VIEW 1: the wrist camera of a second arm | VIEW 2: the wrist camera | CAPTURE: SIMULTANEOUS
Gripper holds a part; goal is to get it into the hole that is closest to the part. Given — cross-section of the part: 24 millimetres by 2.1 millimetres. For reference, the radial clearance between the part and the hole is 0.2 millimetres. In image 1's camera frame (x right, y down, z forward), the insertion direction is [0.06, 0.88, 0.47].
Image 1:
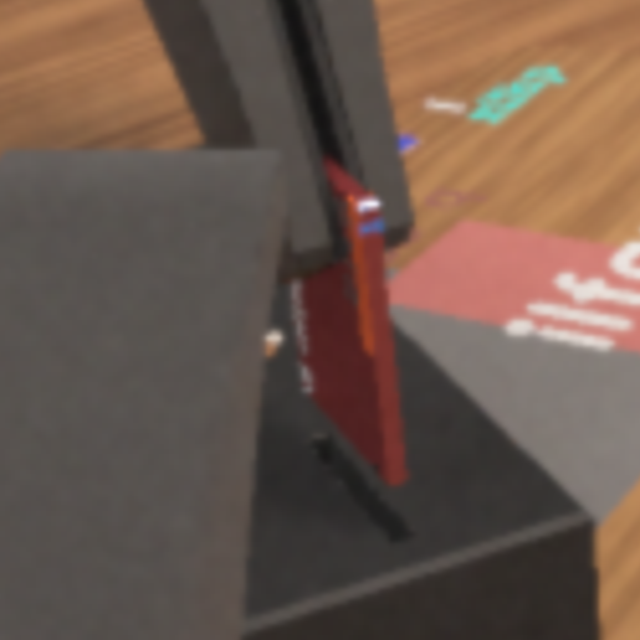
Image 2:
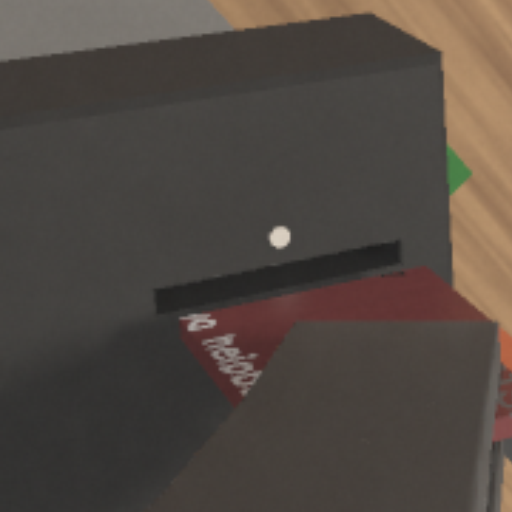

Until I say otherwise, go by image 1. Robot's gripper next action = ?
It's lined up and straight, so slide it straight in.

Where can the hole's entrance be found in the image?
(358, 485)

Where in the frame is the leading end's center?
(353, 434)

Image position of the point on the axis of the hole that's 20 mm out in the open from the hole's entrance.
(341, 324)

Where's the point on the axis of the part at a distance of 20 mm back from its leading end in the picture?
(334, 268)

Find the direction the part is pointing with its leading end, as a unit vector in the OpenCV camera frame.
[0.07, 0.88, 0.47]

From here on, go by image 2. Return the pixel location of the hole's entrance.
(282, 277)

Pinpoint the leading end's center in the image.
(306, 300)

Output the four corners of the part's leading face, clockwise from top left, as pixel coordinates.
(178, 317), (424, 264), (426, 284), (180, 338)

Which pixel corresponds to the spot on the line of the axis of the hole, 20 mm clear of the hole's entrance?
(359, 354)

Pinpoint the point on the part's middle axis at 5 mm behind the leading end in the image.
(326, 319)

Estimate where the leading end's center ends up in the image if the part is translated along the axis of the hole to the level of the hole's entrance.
(283, 276)

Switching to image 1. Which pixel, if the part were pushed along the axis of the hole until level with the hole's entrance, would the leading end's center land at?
(358, 486)

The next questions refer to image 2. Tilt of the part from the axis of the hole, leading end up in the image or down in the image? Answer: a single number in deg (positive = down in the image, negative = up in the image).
-0.3
